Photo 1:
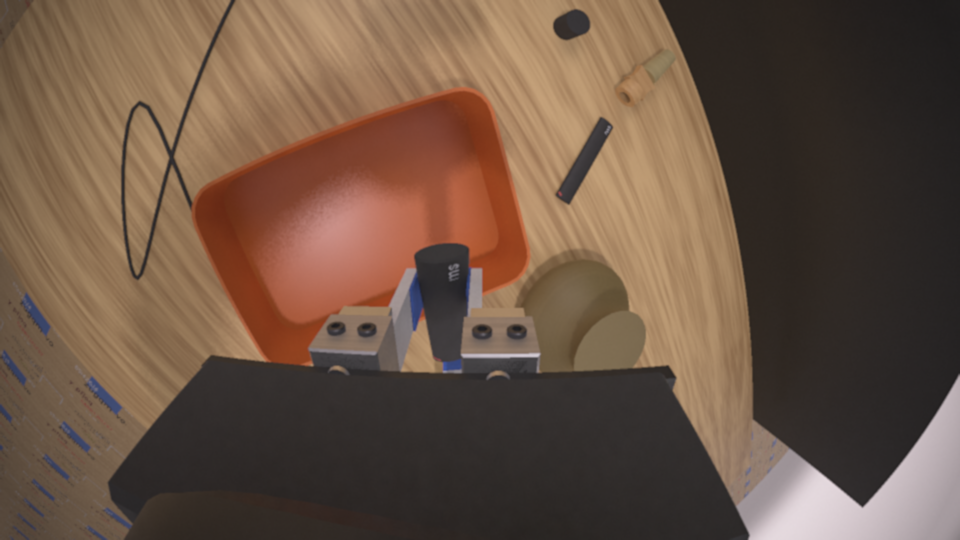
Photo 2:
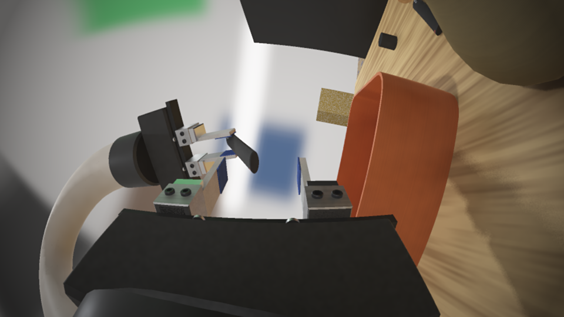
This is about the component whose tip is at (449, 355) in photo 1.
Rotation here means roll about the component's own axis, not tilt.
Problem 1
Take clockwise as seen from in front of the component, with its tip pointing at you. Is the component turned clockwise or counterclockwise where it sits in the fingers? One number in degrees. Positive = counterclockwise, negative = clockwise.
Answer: -12
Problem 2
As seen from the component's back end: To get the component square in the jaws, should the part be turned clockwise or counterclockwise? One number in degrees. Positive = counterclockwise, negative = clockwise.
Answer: -12
